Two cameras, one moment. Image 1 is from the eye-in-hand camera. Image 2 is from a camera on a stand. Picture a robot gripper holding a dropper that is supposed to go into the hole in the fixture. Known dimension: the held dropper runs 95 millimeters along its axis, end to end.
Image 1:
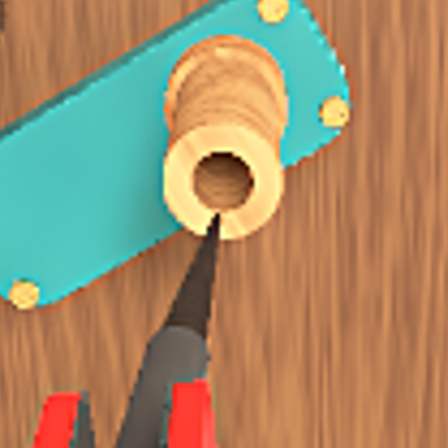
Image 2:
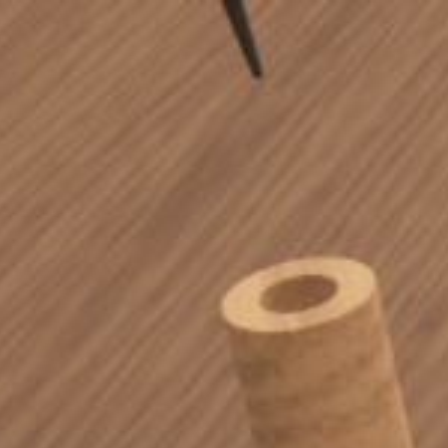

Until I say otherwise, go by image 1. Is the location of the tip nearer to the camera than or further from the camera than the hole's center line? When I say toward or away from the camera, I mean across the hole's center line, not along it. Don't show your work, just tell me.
nearer
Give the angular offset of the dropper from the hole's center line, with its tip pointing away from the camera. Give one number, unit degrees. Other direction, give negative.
-4
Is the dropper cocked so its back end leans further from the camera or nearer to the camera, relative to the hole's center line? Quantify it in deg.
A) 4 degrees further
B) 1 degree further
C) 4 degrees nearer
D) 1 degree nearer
A
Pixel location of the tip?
(217, 217)
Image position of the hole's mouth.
(222, 181)
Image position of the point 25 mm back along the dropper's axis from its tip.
(199, 281)
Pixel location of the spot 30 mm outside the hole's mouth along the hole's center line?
(219, 237)
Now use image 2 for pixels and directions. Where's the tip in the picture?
(258, 76)
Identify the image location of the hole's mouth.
(298, 293)
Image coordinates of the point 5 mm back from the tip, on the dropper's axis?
(246, 42)
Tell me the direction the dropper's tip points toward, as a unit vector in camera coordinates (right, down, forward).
[0.23, 0.79, 0.57]
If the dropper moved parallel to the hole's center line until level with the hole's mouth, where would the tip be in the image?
(306, 281)
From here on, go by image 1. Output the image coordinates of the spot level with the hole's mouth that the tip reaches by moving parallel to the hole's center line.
(220, 163)
